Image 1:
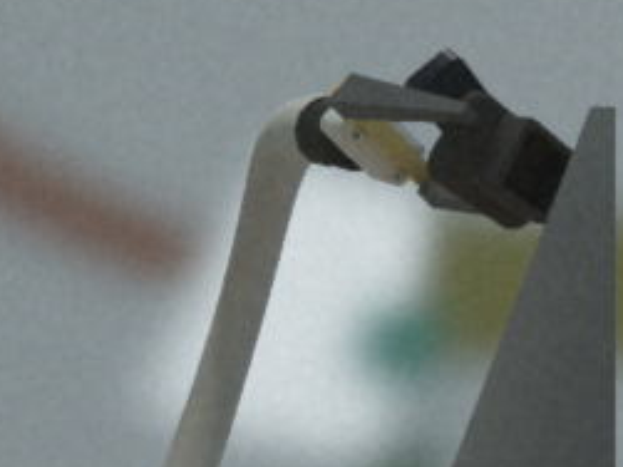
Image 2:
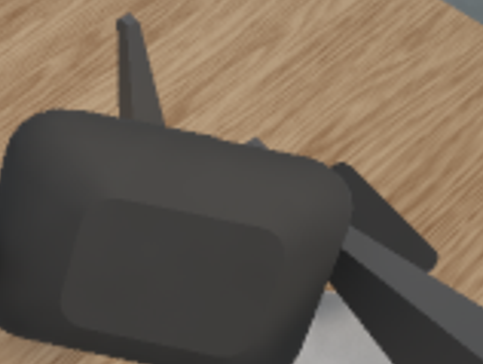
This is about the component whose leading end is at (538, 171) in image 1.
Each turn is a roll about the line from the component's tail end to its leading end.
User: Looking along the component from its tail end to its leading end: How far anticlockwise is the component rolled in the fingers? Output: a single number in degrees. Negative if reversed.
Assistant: -11
